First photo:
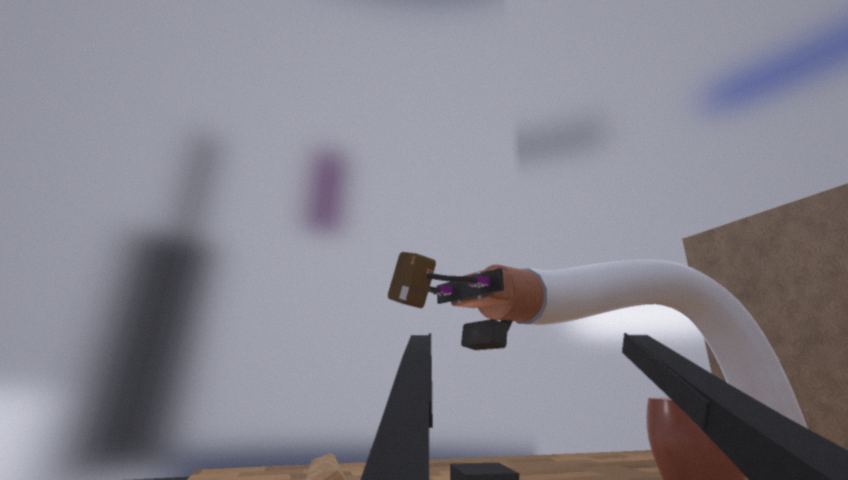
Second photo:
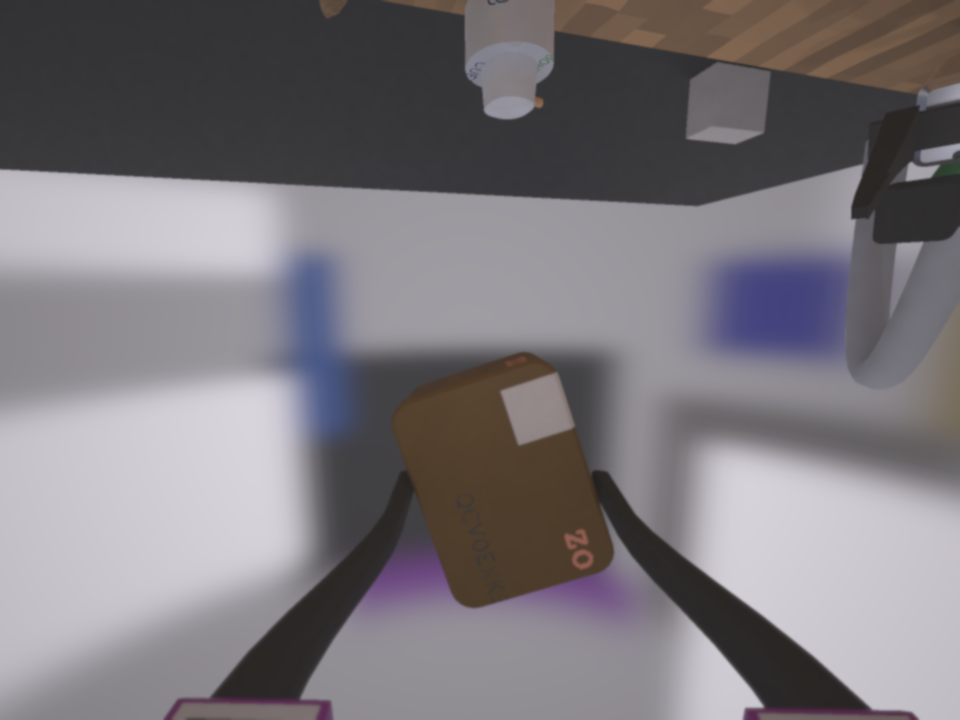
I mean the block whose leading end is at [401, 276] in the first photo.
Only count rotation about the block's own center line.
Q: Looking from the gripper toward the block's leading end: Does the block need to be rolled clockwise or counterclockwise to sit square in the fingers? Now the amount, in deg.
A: 18° clockwise
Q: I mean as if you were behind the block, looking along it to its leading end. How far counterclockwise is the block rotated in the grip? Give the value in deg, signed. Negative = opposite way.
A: 18
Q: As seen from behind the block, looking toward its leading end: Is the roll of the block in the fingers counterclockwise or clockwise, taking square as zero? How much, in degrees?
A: 18° counterclockwise
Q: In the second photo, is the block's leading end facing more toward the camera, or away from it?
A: away
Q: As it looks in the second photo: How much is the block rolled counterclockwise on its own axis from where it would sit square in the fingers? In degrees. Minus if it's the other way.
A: 18
